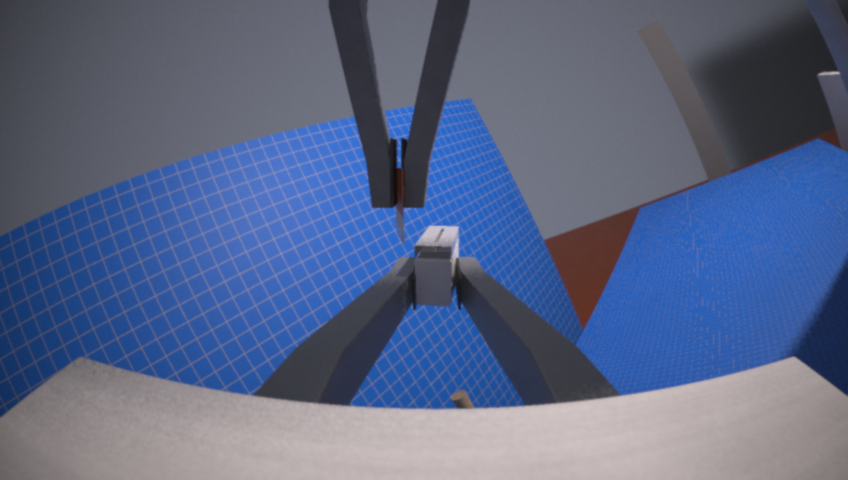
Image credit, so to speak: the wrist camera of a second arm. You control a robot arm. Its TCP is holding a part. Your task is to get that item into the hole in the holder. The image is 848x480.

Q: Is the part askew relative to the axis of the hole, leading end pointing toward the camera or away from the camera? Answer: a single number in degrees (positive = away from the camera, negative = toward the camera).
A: 0
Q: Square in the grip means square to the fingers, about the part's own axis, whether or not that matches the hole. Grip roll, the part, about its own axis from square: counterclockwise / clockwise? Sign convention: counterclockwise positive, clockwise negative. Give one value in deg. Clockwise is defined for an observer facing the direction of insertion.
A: +13
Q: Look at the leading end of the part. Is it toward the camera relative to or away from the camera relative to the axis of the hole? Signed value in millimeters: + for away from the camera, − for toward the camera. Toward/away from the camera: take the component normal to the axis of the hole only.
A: -4.0
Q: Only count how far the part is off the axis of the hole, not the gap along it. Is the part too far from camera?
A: No
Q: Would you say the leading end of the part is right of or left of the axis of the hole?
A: left
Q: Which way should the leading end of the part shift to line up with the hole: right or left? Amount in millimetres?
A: right, 16.2 mm
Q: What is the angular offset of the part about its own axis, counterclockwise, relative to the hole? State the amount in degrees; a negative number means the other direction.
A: +18
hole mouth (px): (439, 234)
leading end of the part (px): (399, 236)
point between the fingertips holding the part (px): (399, 205)
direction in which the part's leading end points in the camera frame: [0.00, 0.97, 0.22]
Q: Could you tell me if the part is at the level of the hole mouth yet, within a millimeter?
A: yes
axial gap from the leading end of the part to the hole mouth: 0.2 mm
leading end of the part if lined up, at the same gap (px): (439, 234)
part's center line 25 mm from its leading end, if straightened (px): (399, 174)
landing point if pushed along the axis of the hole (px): (399, 237)
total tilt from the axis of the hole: 0°
